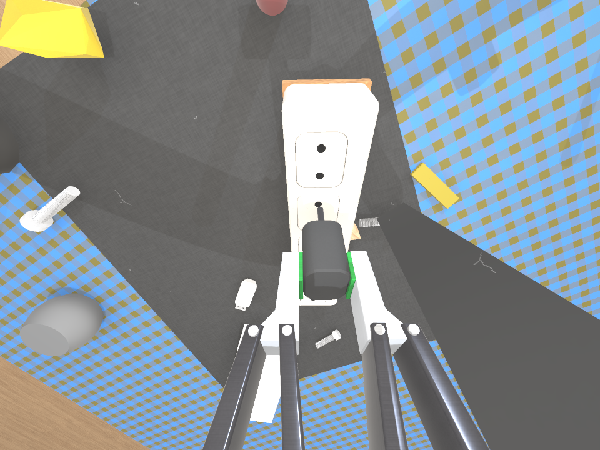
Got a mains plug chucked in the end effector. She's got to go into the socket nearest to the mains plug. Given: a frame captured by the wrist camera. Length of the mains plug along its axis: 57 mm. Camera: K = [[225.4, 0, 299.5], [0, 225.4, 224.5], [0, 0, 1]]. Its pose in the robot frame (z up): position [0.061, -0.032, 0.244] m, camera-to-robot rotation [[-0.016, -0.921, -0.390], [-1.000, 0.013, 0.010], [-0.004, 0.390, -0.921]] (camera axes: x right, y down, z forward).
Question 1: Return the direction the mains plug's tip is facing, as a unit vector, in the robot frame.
[0.38, 0.00, -0.93]

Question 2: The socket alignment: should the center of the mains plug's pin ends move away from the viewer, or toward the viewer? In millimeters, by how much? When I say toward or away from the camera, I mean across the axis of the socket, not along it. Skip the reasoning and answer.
Toward, 0.7 mm

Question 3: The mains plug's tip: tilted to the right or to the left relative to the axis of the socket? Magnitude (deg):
0°

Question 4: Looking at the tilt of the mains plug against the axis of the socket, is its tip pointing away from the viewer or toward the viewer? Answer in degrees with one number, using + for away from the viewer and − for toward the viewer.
0

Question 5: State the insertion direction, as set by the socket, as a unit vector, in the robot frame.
[0.38, 0.00, -0.93]

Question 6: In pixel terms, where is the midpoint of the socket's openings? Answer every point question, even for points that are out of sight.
[317, 213]

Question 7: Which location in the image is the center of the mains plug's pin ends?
[319, 218]

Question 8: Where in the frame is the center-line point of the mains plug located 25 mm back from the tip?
[321, 243]

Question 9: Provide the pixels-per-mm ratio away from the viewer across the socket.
1.0

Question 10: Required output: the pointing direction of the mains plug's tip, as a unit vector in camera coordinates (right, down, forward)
[0.00, -0.71, 0.70]

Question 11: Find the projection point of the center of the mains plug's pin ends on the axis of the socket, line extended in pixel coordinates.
[318, 217]

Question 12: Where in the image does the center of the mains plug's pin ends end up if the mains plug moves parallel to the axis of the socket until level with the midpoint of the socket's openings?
[319, 214]

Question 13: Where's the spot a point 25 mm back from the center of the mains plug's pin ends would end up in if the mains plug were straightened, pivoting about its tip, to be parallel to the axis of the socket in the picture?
[321, 243]

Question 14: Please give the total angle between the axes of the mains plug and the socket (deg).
0°
